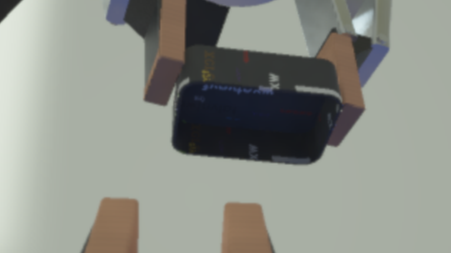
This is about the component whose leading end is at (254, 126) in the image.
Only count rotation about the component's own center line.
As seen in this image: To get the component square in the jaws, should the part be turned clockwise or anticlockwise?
clockwise
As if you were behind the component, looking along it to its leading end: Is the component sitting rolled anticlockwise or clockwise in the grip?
clockwise
